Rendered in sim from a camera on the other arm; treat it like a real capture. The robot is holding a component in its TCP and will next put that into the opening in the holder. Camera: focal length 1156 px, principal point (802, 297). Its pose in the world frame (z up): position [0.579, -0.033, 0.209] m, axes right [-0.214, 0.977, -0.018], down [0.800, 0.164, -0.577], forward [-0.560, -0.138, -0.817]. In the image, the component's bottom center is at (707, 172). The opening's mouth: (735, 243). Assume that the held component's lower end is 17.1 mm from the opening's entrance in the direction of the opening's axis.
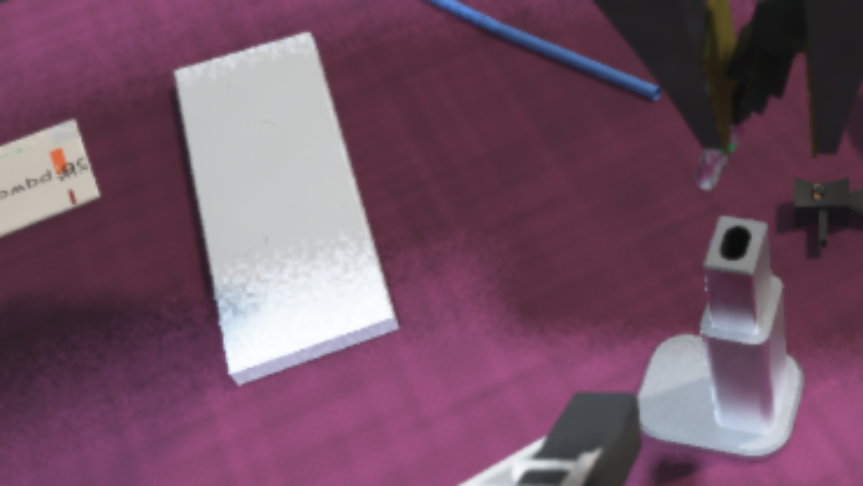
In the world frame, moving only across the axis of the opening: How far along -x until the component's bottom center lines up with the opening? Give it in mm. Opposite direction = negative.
0
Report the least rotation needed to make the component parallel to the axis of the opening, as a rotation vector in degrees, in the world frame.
[21, -5, 0]
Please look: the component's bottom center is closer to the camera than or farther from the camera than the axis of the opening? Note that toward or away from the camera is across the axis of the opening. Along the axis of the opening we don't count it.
Farther
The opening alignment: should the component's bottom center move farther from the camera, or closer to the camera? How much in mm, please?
Closer, 1 mm
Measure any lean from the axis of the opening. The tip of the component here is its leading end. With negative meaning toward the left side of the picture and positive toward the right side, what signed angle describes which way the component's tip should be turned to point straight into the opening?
+18°
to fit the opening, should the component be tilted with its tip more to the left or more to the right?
right
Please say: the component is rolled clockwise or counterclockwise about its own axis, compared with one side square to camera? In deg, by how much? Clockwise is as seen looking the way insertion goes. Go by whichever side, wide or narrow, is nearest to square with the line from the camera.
Counterclockwise, 7°
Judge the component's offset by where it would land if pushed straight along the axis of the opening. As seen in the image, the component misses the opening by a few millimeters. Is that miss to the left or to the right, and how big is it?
To the left, 3 mm
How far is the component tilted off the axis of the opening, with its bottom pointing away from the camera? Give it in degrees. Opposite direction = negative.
13
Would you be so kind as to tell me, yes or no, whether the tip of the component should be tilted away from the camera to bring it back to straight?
No
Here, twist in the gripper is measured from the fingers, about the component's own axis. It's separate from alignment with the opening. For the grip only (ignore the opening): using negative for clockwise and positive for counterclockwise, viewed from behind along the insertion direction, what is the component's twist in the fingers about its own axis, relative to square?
-9°
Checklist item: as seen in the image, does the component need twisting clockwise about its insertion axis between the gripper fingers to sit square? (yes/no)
No
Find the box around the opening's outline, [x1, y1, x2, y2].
[719, 225, 751, 260]
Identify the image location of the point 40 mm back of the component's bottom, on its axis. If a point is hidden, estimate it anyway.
(784, 16)
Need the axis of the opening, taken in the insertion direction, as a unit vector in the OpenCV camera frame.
[0.02, 0.58, 0.82]
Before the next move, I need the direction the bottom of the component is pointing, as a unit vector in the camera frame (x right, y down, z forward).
[-0.31, 0.40, 0.86]
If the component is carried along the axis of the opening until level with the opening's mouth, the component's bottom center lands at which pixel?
(716, 239)
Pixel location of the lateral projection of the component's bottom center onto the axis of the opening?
(728, 175)
